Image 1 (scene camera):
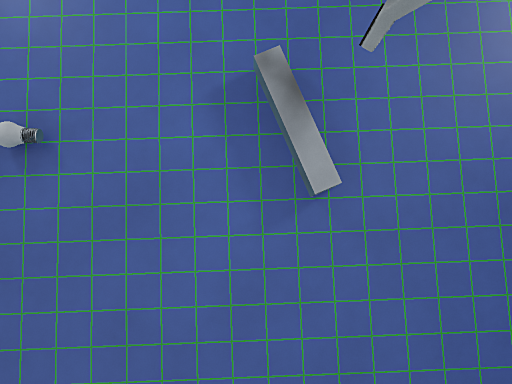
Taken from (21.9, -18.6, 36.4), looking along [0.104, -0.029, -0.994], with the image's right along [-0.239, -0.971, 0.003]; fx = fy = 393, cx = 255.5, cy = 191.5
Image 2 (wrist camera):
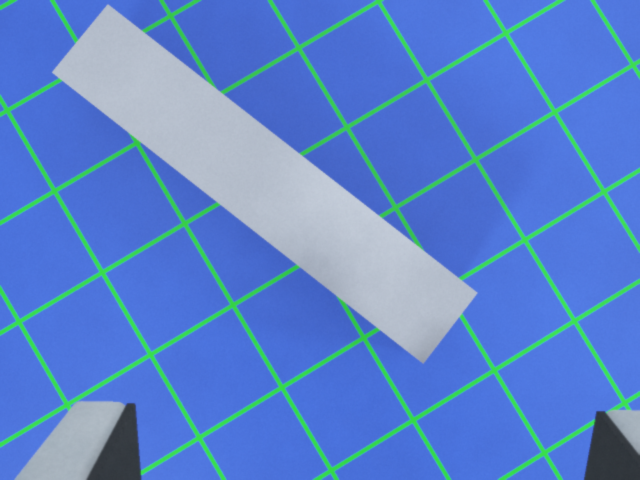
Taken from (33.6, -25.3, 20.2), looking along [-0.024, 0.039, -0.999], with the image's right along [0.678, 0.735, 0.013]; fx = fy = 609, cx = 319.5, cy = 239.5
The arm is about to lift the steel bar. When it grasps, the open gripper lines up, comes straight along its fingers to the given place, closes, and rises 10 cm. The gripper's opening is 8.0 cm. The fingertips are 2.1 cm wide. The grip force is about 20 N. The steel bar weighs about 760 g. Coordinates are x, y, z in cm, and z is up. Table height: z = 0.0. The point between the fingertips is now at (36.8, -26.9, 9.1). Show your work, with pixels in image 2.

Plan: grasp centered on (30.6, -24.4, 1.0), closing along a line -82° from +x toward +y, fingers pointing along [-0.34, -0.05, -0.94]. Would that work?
Open fingertips: (185, 276) and (347, 82)
Their height above the table: 1.0 cm
Way in: clear.
The fingers overlap it by 2.3 cm from their tips.
Width at the pads: 2.5 cm
Once gripped, the pads press on it head-on.
Weight: about 760 g
Center of mass: (267, 188)
The pads can hold that.
Answer: Yes.
